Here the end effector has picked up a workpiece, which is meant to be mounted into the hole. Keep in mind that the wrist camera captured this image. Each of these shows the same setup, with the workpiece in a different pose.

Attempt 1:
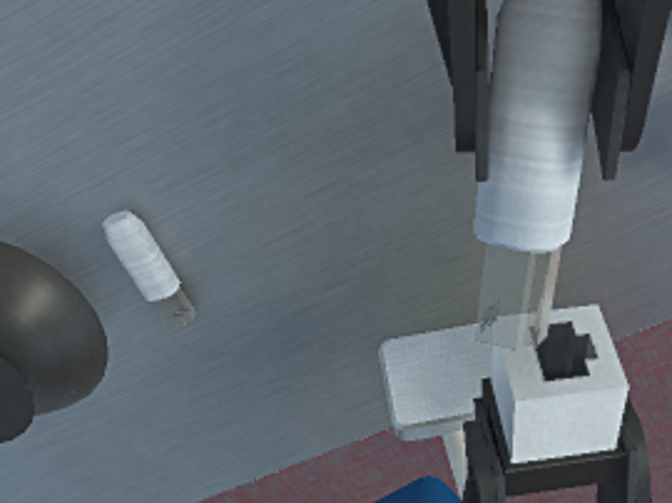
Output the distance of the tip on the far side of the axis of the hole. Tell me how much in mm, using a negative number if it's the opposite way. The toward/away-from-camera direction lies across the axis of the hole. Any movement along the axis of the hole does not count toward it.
-1.8
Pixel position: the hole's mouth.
(558, 350)
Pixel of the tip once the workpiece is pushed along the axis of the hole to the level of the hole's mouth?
(507, 355)
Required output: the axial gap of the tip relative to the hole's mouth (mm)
4.7

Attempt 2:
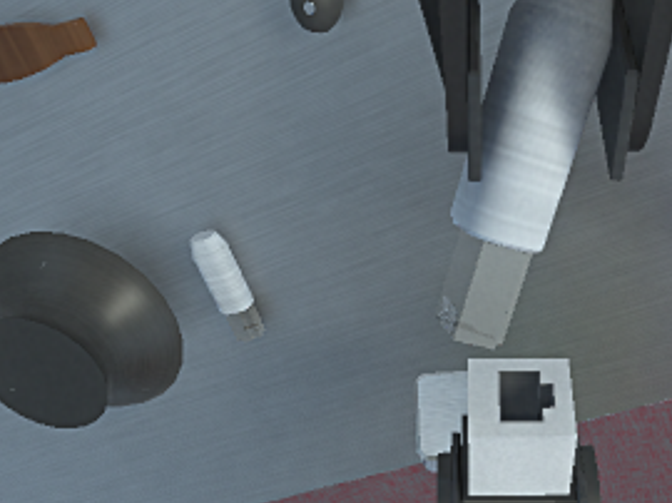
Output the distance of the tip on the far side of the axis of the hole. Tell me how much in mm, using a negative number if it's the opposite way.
-4.9
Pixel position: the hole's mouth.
(520, 396)
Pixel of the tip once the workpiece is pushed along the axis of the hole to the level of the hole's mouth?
(465, 416)
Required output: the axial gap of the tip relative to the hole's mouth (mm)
18.6

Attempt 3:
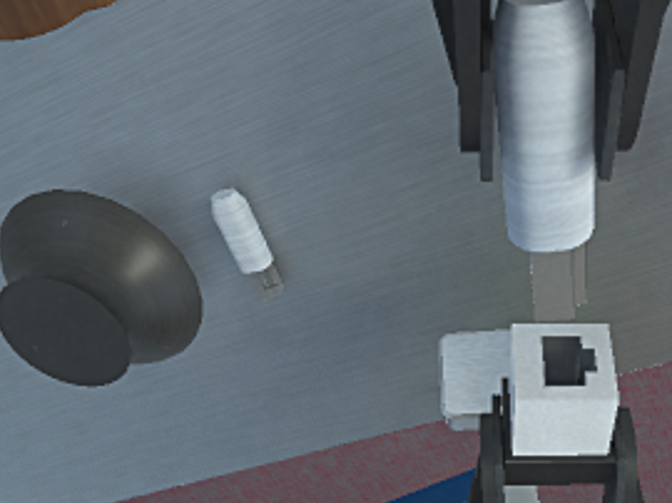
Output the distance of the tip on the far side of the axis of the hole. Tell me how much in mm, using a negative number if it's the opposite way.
0.2
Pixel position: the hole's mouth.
(563, 360)
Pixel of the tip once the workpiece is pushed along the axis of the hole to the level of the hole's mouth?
(546, 358)
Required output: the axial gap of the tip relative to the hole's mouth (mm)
14.5

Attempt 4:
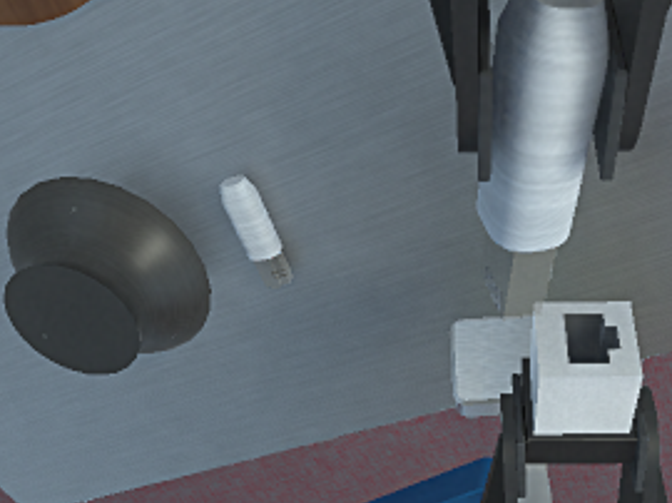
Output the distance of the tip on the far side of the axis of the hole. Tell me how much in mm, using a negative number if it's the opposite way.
-3.5
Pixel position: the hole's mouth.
(586, 338)
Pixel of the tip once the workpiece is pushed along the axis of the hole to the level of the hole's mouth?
(507, 345)
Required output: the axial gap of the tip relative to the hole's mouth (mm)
12.1

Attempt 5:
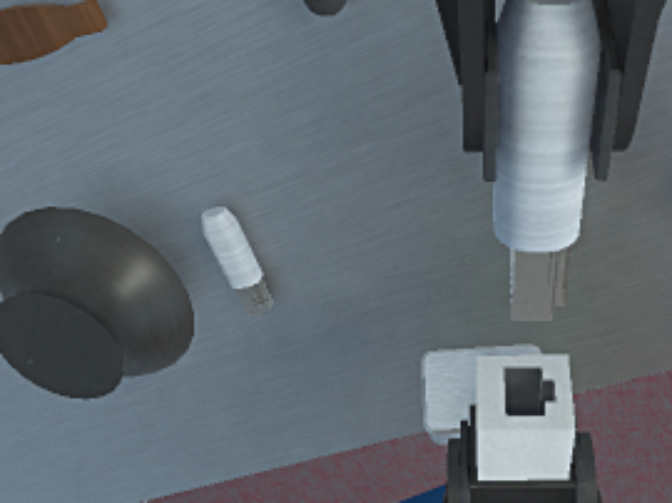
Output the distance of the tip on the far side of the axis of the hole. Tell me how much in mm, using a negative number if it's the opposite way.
0.0
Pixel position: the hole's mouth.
(524, 391)
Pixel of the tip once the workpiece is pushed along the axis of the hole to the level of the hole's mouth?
(524, 391)
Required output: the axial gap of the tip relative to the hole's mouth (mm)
23.5
